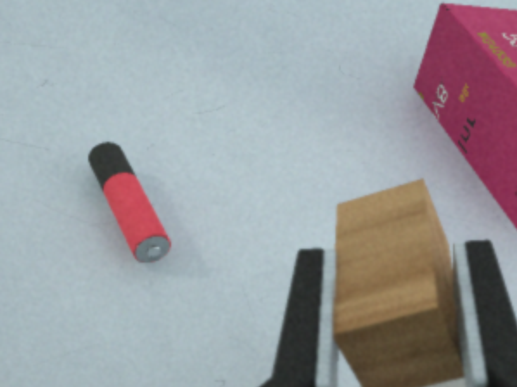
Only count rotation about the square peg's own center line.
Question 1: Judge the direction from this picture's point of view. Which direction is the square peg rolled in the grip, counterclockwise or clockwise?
Counterclockwise
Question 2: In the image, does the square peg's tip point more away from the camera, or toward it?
Away
